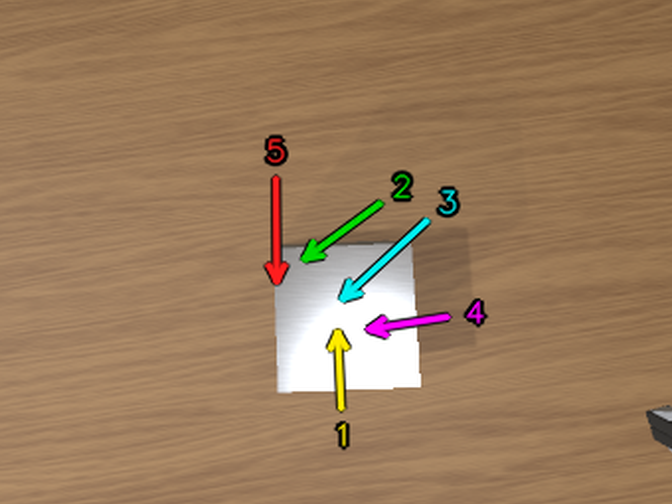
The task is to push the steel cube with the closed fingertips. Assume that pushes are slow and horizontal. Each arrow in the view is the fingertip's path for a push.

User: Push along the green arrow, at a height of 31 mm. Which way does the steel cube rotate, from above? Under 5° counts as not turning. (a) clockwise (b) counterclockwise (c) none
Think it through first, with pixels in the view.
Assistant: The push goes from (379, 203) to (305, 258).
In the view, it goes mostly left.
The center of mass is at (339, 307).
The push's line passes above the center of mass.
Pushing left, above the center of mass, turns it counterclockwise.
Answer: b
